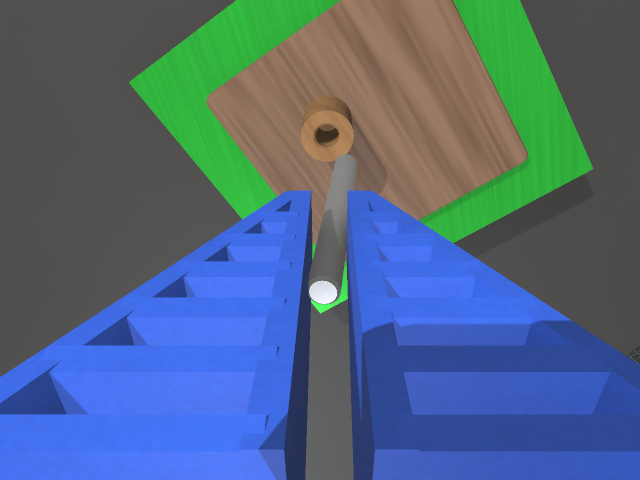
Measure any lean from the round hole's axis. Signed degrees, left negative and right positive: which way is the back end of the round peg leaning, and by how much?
-5.3°
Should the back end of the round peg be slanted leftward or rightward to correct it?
It should be slanted rightward.
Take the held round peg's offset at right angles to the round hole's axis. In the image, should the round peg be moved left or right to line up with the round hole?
Left
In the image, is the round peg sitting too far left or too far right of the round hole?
Right
